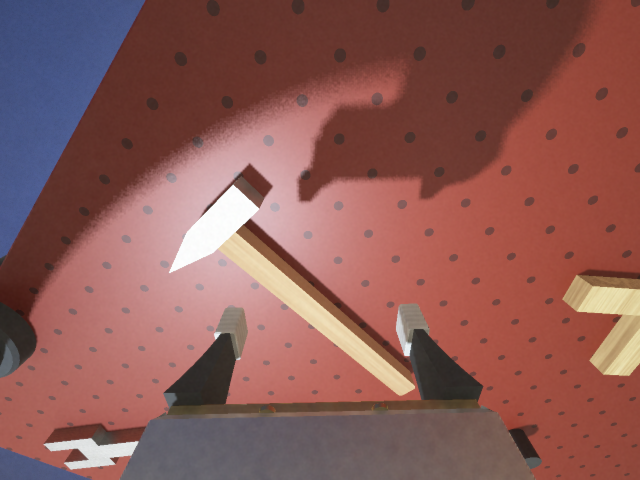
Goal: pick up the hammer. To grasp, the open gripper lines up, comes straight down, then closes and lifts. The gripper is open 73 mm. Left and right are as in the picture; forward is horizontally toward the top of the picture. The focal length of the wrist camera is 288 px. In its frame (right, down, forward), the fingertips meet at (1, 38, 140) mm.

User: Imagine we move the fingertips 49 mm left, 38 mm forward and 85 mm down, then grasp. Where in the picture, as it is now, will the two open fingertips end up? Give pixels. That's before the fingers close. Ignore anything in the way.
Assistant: (194, 190) and (301, 188)

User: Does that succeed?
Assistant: No.
